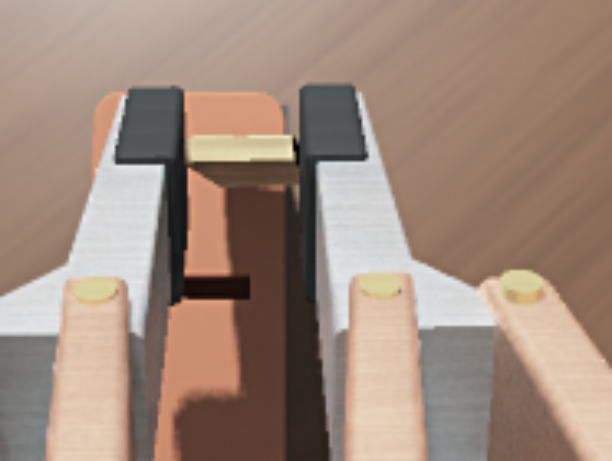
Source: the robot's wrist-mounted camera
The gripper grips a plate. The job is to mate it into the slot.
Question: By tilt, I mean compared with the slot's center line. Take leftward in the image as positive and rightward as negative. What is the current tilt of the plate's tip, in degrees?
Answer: -6°
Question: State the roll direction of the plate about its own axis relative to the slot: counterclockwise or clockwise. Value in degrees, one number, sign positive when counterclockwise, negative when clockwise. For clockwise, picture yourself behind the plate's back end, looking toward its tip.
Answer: 1
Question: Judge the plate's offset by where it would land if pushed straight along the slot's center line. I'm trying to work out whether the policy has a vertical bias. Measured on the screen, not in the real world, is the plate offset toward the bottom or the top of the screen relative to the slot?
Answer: Top
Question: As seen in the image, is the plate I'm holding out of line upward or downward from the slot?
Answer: upward
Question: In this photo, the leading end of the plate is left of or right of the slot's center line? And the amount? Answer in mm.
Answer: Right, 10.8 mm
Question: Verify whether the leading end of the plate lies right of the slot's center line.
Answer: Yes
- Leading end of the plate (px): (265, 175)
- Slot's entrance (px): (202, 286)
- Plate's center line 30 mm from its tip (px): (245, 156)
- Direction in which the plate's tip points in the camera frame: [0.09, 0.17, 0.98]
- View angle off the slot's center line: 3 deg
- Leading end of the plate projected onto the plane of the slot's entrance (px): (265, 177)
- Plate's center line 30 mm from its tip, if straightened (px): (266, 151)
